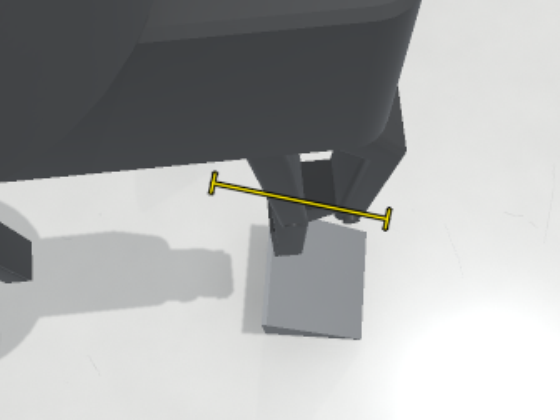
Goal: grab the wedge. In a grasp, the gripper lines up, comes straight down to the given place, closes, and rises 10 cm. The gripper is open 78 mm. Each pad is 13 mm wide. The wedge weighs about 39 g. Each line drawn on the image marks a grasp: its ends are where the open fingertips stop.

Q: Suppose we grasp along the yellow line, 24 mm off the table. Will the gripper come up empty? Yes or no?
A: Yes
